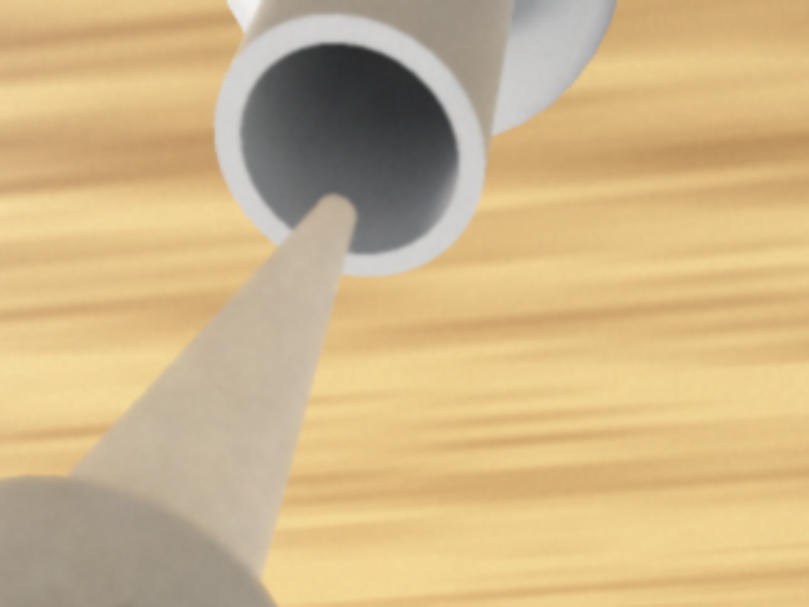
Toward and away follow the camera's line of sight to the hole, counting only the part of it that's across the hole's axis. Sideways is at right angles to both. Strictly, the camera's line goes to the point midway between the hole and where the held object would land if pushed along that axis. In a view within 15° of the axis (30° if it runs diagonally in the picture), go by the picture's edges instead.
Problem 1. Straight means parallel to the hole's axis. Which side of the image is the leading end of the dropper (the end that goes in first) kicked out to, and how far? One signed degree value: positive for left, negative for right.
-7°
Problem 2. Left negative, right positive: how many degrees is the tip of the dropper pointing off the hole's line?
7°
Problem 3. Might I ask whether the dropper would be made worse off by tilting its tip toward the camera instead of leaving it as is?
Yes
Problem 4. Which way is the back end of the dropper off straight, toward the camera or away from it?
Away from the camera, by 8°.
